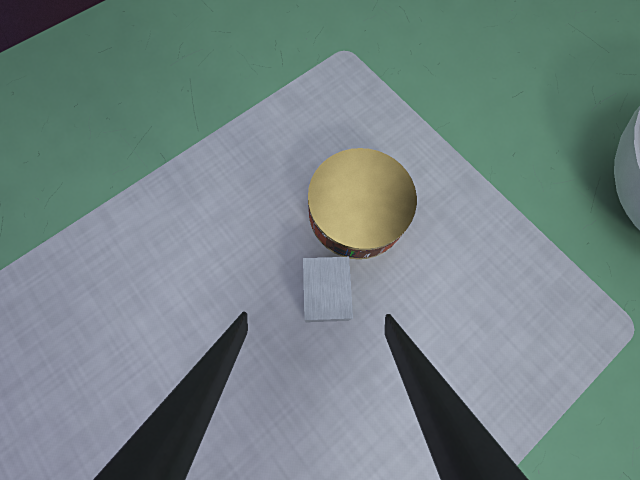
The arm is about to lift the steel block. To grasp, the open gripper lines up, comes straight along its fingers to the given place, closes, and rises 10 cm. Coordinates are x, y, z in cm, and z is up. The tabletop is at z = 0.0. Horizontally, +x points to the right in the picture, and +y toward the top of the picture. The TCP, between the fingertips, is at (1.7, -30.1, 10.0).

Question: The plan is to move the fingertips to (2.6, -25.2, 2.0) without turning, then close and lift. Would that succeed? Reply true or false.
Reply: true

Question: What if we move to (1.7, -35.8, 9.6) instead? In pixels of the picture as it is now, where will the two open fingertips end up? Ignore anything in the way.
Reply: (241, 448) and (389, 449)

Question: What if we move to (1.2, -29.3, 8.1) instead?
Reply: (247, 307) and (369, 309)

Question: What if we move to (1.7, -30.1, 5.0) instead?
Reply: (262, 325) and (369, 326)

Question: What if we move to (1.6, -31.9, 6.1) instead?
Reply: (257, 355) and (371, 357)
